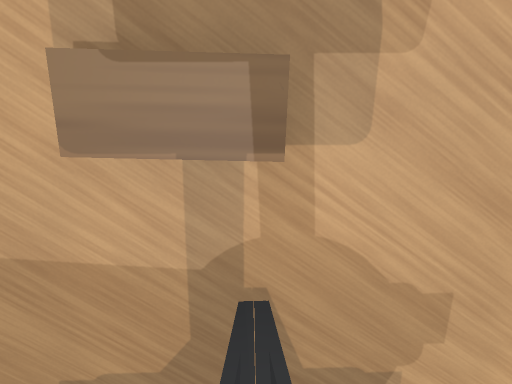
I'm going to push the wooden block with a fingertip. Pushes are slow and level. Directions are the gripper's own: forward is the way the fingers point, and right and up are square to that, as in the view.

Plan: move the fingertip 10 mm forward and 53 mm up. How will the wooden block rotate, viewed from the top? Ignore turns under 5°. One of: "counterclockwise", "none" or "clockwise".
counterclockwise
